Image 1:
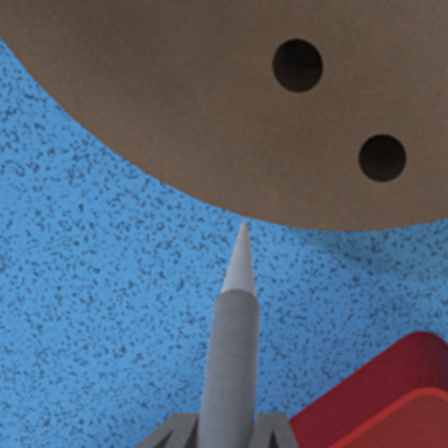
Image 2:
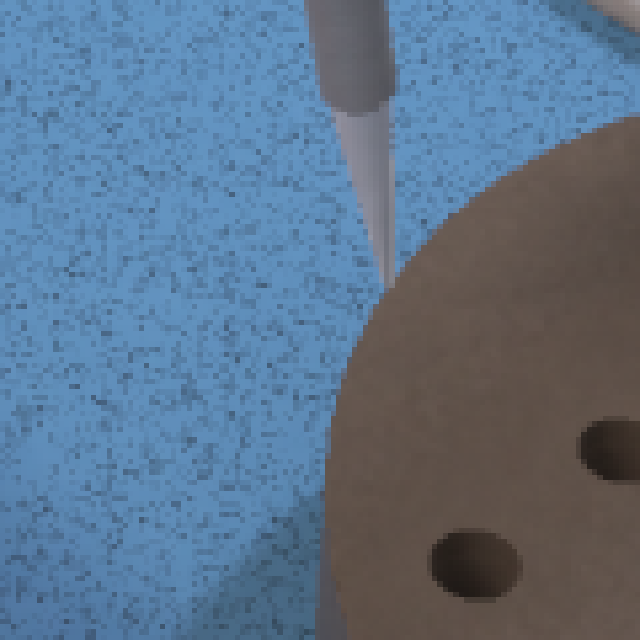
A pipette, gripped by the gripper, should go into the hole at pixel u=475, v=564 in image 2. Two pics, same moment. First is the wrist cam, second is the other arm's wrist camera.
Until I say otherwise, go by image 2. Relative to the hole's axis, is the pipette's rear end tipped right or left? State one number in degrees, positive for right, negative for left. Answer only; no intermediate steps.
-9.3
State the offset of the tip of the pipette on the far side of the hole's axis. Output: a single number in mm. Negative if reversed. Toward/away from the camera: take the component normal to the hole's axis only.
+32.2
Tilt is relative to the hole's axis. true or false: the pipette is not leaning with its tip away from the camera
false
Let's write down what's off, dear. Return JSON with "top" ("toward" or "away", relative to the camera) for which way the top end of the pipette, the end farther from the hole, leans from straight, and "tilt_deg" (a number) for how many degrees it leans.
{"top": "toward", "tilt_deg": 5.7}
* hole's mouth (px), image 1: (382, 158)
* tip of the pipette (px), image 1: (244, 223)
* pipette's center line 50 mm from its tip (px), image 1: (233, 345)
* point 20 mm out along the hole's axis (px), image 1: (383, 180)
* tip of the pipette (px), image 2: (388, 283)
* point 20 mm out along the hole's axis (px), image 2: (489, 464)
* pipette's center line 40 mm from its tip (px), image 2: (355, 65)
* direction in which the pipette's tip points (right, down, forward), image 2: [0.09, 0.57, 0.82]
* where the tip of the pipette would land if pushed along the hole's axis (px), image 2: (379, 383)
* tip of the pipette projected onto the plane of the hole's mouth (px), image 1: (254, 199)
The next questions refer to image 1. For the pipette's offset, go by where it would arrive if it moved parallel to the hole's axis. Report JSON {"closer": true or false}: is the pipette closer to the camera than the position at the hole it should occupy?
{"closer": false}
